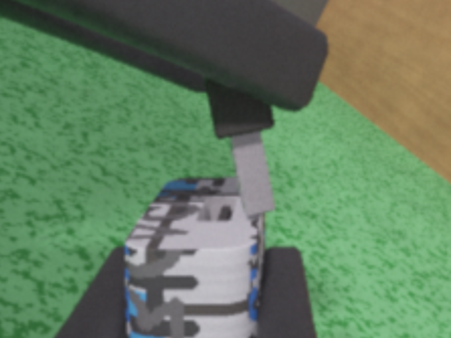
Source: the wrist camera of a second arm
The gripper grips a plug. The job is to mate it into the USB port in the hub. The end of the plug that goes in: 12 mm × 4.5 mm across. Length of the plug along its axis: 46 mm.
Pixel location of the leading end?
(257, 205)
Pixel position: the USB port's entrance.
(217, 208)
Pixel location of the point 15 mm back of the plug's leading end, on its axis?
(238, 109)
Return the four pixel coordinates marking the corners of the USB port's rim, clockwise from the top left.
(205, 197), (237, 197), (230, 221), (195, 221)
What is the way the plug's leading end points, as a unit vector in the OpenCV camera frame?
[0.19, 0.98, 0.06]
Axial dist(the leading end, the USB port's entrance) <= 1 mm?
yes
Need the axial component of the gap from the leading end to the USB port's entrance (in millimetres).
0.9 mm
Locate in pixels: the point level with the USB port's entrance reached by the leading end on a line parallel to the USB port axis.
(257, 211)
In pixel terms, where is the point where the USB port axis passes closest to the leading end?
(217, 203)
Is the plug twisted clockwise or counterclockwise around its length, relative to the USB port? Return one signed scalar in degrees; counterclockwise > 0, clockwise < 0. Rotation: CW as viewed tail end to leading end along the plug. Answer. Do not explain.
8
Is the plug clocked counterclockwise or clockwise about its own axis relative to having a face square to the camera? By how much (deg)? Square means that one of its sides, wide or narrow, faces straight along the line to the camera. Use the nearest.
counterclockwise, 2°
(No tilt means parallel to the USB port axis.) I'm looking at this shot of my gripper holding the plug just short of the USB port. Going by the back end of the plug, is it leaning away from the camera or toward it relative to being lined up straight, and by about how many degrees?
Away from the camera, 4°
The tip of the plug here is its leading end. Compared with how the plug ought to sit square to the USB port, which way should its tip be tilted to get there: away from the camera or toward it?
Away from the camera
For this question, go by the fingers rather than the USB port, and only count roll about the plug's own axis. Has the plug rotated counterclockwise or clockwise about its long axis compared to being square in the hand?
clockwise
